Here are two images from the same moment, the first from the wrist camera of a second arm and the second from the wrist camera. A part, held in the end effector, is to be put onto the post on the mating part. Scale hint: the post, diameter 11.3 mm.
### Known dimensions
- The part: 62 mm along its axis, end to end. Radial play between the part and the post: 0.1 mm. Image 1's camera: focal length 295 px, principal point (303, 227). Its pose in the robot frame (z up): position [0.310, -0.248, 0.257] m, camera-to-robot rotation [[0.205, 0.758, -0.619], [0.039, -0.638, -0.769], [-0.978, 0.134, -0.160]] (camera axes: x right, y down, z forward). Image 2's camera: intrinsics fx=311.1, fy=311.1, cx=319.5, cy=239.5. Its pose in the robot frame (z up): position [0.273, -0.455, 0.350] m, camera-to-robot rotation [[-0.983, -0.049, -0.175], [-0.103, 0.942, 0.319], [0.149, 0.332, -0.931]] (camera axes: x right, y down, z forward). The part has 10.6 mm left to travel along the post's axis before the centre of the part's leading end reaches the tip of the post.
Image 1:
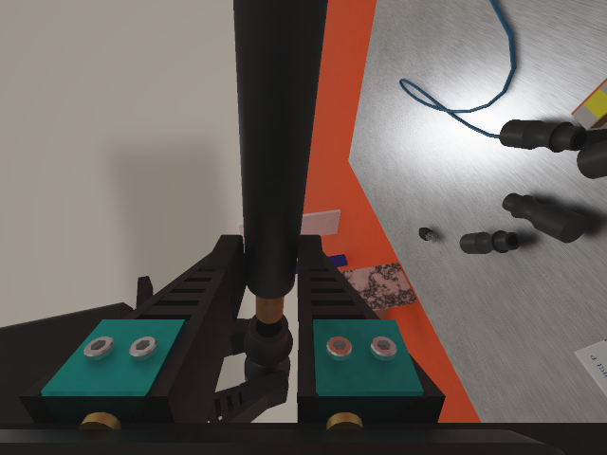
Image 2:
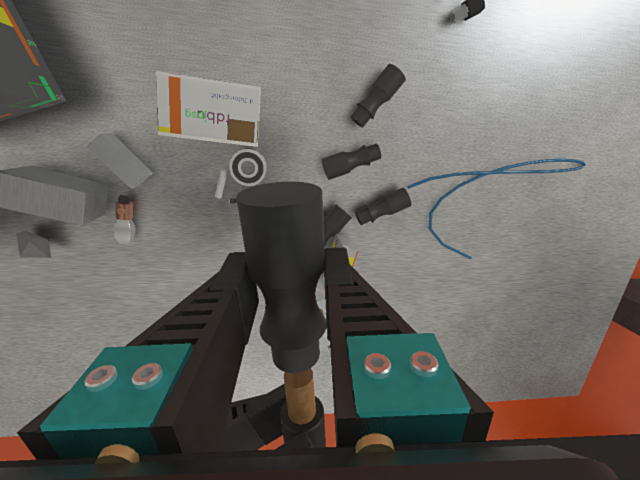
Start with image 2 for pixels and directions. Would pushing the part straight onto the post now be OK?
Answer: Yes. It's lined up and straight, so guide it straight on.
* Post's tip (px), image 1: (269, 311)
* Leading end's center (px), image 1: (268, 325)
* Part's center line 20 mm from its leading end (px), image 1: (268, 348)
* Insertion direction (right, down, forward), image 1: [0.10, -0.76, -0.64]
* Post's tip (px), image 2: (298, 375)
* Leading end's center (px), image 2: (296, 354)
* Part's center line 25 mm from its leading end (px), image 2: (290, 298)
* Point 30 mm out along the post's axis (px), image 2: (291, 312)
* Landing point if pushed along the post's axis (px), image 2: (298, 375)
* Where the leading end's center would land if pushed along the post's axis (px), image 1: (269, 311)
